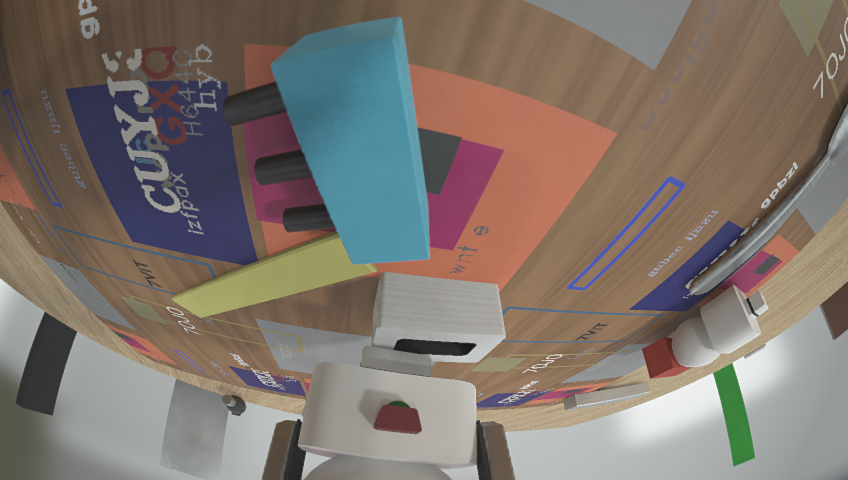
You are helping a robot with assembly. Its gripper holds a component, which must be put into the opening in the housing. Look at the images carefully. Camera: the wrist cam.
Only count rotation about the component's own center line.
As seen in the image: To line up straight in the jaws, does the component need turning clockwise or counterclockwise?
counterclockwise
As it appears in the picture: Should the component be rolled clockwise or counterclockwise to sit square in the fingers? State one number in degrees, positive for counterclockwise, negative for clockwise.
+13
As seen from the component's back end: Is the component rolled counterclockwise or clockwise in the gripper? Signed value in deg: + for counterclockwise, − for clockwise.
-13
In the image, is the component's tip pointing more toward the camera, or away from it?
away
